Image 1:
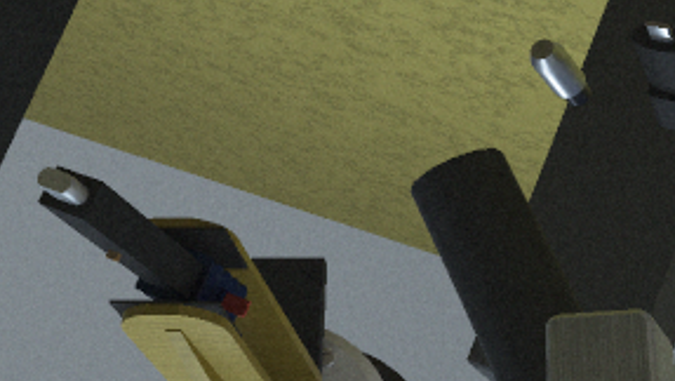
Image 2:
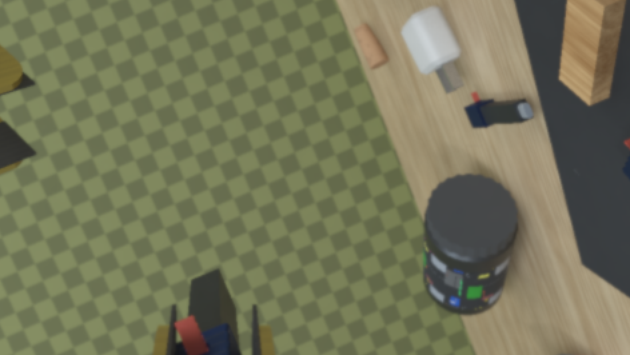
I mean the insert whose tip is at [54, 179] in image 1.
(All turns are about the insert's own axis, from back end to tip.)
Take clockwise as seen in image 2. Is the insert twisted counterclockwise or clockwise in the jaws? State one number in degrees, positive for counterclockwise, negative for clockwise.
23
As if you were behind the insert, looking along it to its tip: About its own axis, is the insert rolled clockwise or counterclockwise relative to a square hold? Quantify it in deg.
Counterclockwise, 23°
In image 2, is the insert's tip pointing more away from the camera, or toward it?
Away
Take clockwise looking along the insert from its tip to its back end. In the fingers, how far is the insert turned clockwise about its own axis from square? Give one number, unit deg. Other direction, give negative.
23
